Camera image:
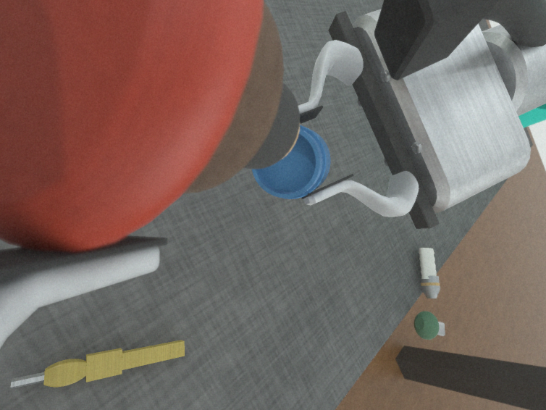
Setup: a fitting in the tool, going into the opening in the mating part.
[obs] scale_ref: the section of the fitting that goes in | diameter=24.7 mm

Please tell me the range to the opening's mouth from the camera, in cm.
12.3 cm

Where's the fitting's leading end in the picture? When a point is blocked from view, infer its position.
(264, 127)

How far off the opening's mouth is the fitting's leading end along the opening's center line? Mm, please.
Hard to tell when looking along the axis: about 13 to 26 mm. A look from the side would settle it.

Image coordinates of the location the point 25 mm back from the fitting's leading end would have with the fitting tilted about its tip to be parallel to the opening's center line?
(231, 118)

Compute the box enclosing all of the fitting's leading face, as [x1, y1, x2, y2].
[233, 90, 298, 163]

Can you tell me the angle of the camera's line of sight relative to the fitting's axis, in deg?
27

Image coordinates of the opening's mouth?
(284, 162)

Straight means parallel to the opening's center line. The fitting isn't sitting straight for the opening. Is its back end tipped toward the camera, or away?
Away

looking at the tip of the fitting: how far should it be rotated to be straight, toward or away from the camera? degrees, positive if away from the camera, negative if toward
+6°

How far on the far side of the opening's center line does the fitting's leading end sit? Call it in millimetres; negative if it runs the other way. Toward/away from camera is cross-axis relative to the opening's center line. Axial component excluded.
1.8

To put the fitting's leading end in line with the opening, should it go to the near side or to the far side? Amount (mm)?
1.8 mm to the near side

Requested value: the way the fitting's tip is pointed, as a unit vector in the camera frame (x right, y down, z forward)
[0.34, -0.07, 0.94]

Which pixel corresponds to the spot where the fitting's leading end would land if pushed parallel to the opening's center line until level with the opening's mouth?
(282, 132)

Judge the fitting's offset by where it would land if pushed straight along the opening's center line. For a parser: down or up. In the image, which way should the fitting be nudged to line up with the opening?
down

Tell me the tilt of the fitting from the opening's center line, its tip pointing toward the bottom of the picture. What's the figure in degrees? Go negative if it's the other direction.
6
